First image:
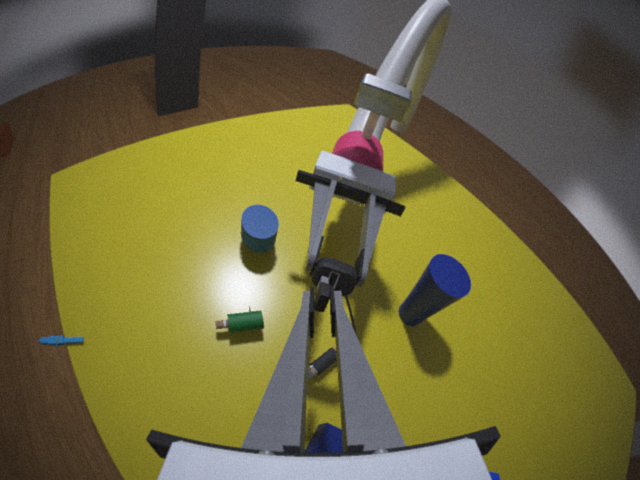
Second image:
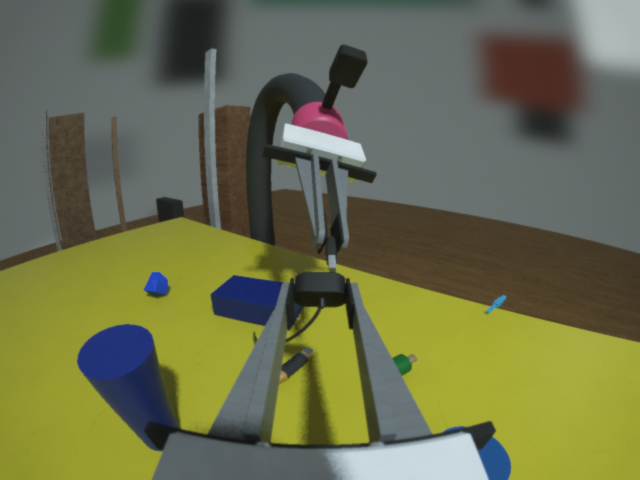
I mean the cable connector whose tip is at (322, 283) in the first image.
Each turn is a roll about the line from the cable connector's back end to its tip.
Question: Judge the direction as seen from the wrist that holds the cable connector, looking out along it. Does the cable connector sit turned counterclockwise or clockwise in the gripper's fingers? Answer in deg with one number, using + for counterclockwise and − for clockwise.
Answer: -20

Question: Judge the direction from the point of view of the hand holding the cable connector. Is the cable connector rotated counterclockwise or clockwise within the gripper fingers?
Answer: Clockwise

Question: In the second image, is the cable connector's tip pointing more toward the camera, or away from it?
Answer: Toward
